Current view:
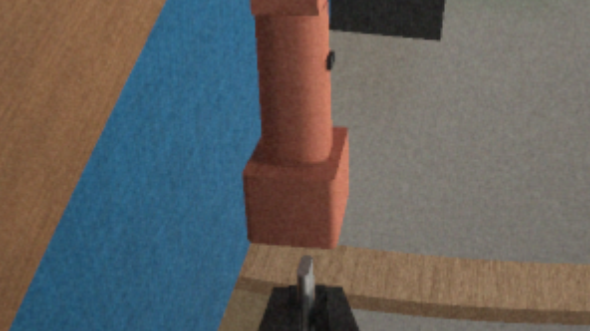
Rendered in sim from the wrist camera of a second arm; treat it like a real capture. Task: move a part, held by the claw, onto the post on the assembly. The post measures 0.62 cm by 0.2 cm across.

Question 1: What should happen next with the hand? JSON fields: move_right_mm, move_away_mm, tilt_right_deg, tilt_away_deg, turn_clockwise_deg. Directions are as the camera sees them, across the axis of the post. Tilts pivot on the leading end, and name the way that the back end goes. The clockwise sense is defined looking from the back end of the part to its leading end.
{"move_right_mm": 0.2, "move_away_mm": -0.1, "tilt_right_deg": 0, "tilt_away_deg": 0, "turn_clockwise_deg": 0}
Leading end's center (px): (301, 216)
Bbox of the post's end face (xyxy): [296, 254, 312, 276]
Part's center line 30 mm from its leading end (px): (293, 42)
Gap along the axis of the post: 10.2 mm
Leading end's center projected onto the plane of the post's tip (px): (303, 265)
